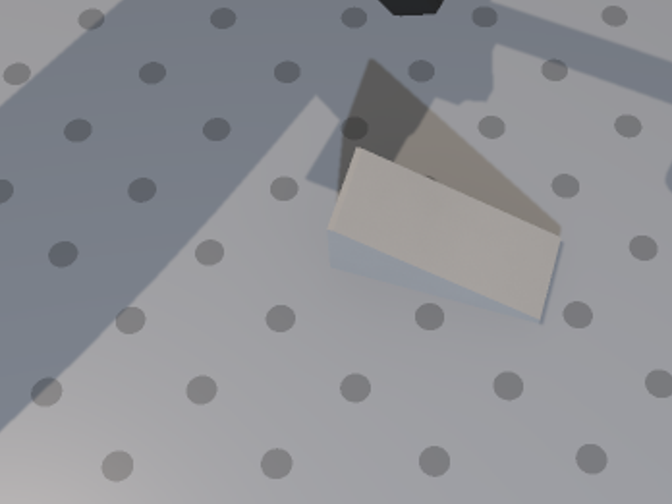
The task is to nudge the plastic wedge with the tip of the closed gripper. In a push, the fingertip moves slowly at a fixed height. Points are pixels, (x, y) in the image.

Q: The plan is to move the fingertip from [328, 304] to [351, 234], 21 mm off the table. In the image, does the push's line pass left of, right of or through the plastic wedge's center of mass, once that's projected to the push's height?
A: Left of it

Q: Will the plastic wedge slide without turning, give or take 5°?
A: No
